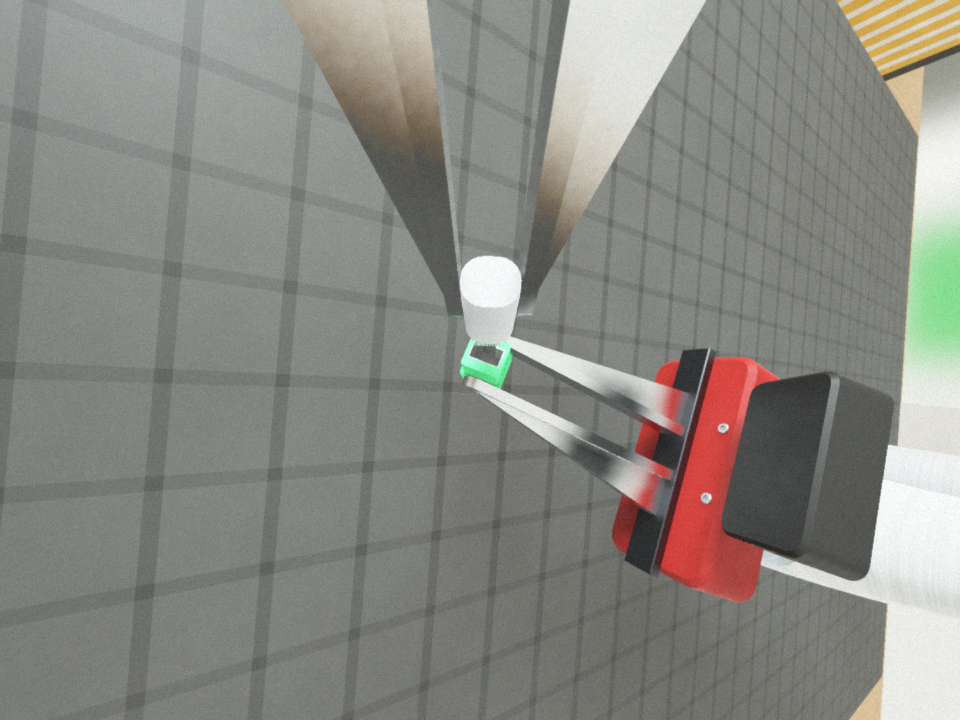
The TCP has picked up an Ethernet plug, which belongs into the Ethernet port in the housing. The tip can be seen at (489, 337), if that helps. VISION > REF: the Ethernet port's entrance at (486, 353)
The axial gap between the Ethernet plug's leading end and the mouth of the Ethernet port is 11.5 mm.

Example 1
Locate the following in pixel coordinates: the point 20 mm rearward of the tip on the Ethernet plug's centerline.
(489, 319)
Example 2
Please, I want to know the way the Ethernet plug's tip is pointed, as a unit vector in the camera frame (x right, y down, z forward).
[0.01, 0.23, 0.97]
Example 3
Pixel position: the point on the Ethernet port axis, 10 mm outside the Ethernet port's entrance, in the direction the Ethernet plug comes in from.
(486, 346)
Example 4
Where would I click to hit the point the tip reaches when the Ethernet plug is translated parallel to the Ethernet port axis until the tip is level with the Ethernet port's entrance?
(489, 346)
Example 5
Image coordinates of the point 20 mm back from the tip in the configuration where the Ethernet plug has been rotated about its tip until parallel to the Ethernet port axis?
(489, 318)
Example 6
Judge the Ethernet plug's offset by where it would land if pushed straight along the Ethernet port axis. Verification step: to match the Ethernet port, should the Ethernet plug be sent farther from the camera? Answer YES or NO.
NO
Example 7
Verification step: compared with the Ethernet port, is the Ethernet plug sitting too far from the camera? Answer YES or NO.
YES
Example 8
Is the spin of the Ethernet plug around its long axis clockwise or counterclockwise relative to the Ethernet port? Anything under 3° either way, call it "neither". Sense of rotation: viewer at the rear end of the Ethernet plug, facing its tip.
counterclockwise
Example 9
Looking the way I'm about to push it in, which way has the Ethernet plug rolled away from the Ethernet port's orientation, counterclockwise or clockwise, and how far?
Counterclockwise, 19°.
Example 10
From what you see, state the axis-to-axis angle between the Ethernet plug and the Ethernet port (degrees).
1
